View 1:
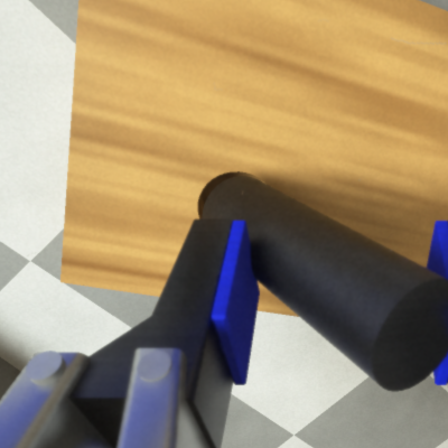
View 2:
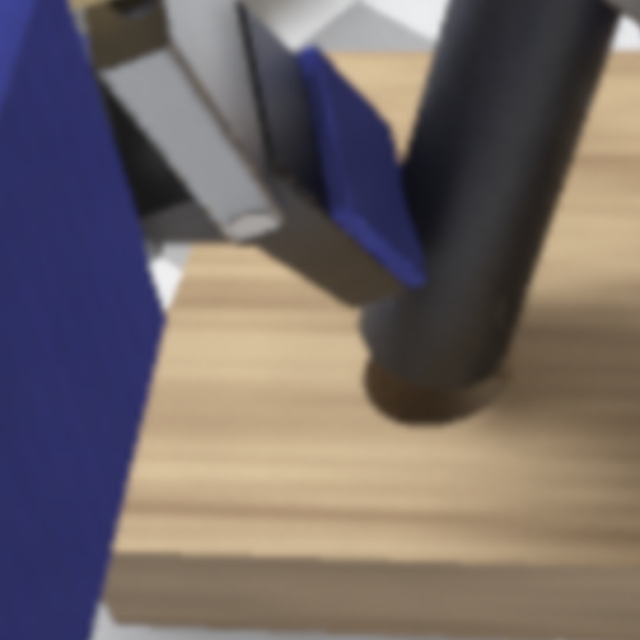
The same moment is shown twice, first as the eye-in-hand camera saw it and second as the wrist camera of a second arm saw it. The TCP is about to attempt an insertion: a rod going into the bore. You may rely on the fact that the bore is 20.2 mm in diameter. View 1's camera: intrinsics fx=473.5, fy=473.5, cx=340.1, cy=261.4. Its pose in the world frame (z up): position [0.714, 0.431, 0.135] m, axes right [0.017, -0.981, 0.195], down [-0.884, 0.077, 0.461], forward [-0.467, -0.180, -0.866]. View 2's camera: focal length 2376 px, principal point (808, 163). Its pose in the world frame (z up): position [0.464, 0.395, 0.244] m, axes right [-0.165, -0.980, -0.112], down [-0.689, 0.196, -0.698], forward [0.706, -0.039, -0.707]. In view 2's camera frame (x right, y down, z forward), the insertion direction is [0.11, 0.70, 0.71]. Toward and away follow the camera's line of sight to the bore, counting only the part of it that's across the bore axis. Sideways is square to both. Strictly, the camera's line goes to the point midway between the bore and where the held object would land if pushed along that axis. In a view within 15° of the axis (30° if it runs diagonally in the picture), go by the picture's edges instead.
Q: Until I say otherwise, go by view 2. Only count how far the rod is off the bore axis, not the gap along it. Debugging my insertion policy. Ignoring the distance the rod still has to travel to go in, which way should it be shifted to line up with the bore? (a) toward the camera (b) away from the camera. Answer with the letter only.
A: a

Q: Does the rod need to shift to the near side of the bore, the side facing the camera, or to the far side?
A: near

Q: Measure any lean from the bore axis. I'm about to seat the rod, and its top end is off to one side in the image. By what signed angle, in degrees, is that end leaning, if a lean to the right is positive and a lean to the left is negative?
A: 25°

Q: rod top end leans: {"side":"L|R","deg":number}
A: {"side":"R","deg":25}
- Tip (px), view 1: (239, 214)
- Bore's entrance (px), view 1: (238, 209)
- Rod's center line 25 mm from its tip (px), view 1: (291, 249)
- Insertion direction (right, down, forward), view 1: [-0.19, -0.46, 0.87]
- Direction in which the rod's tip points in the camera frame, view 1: [-0.59, -0.37, 0.72]
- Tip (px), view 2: (434, 332)
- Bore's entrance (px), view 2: (440, 365)
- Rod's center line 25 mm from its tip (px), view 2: (478, 189)
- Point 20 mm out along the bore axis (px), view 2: (404, 261)
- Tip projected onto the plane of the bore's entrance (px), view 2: (443, 360)
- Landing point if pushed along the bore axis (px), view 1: (239, 206)
